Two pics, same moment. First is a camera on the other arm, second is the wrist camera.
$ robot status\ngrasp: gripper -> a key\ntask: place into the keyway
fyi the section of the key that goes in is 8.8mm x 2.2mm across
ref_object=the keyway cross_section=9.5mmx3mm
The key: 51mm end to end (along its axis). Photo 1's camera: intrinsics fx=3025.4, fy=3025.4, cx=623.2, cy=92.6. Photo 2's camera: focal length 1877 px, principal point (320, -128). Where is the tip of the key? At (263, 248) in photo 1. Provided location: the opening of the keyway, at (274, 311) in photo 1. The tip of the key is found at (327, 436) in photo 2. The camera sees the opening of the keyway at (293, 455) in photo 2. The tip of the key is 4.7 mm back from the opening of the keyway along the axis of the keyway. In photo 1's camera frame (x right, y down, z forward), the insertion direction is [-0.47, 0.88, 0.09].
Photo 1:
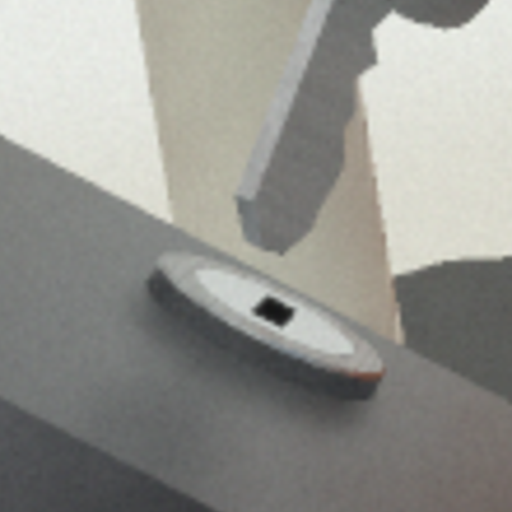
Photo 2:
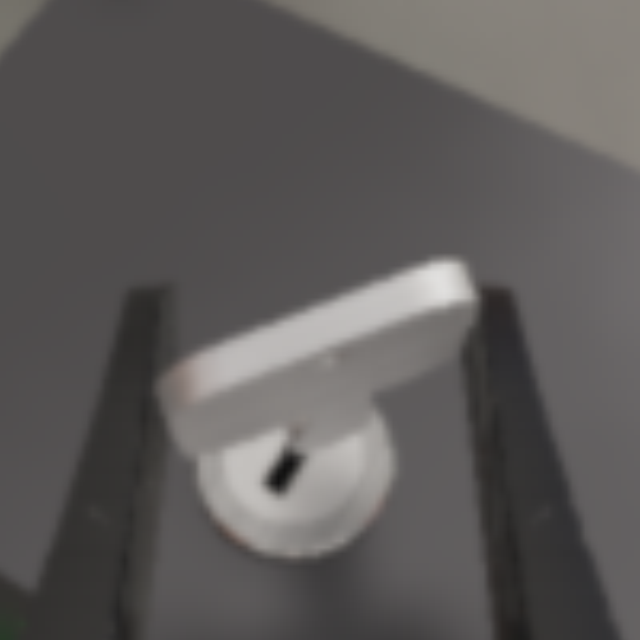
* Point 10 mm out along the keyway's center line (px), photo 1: (328, 207)
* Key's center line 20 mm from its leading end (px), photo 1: (350, 28)
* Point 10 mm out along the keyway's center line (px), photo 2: (292, 411)
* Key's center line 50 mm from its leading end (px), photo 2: (316, 332)
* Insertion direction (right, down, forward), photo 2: [-0.01, 0.68, 0.73]
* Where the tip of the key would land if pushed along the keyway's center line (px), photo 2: (327, 456)
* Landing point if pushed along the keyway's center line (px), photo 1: (237, 297)

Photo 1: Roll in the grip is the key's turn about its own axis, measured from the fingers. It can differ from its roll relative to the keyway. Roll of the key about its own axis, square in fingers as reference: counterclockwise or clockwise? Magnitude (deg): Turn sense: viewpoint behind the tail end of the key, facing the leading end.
Counterclockwise, 21.0 degrees

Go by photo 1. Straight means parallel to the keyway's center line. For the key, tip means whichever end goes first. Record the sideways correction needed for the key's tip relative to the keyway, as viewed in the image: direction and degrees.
Left, 6.0°

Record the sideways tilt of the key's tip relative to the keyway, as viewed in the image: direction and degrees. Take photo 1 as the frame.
Right, 6.0°

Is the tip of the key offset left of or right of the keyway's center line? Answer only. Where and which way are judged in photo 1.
Left

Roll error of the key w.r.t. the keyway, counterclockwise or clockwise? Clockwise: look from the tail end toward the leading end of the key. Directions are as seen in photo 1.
Clockwise

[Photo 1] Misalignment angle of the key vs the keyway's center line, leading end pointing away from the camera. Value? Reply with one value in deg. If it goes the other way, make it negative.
-15.8

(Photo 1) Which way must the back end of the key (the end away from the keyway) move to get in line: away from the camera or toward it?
Toward it
